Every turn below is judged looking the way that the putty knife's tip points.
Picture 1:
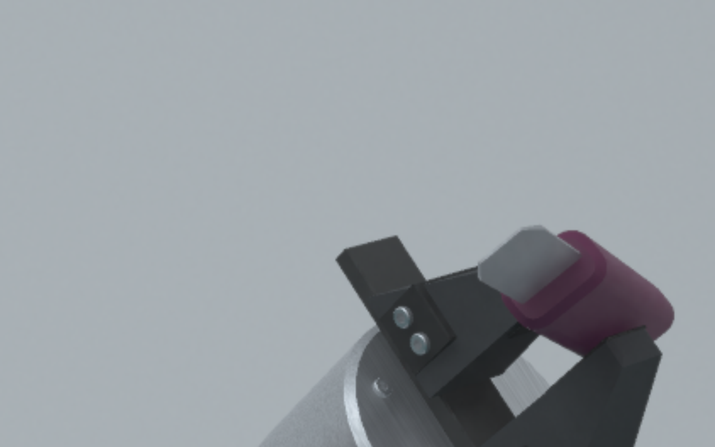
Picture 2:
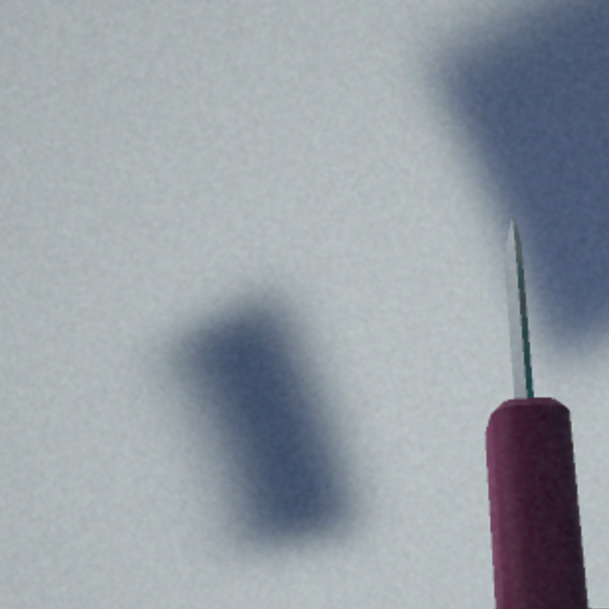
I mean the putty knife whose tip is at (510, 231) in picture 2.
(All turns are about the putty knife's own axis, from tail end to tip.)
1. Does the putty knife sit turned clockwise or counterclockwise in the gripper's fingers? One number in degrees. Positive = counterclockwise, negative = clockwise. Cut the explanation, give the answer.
-5
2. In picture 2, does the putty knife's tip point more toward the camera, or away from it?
Away
